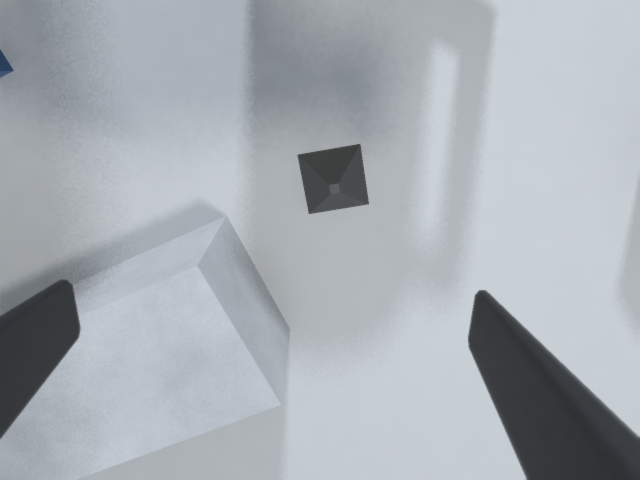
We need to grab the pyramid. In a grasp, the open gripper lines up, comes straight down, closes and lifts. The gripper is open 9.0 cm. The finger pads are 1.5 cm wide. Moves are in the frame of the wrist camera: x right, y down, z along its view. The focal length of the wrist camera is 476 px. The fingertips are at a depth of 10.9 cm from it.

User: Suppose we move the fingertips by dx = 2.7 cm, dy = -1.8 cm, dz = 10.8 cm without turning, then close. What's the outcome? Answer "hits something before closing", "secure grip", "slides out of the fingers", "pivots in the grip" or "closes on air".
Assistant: closes on air

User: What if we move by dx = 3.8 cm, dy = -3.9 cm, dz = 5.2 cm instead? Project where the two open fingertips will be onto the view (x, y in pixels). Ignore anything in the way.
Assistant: (267, 168) and (533, 175)

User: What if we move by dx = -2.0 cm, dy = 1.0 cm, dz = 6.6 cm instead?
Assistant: (112, 308) and (358, 314)

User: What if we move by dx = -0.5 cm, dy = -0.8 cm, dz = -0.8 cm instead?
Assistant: (34, 275) and (461, 286)

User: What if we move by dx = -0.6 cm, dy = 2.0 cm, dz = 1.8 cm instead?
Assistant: (90, 371) and (428, 380)

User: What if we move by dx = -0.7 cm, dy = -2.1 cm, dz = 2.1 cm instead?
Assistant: (90, 221) and (419, 229)
